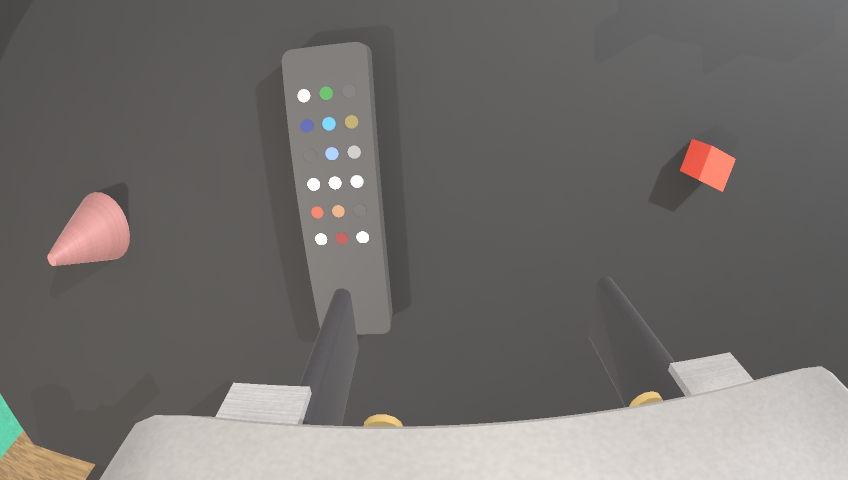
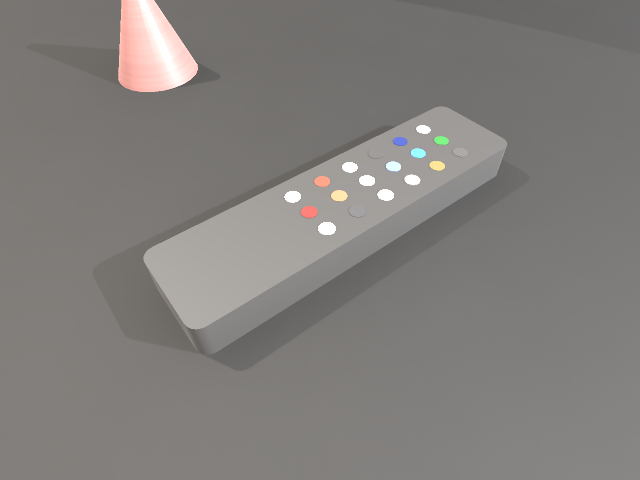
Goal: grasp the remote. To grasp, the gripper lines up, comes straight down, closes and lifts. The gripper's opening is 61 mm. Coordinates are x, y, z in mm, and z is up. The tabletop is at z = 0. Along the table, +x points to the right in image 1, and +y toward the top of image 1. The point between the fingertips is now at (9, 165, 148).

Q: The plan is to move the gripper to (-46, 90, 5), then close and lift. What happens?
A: It's held firmly, and lifts cleanly.
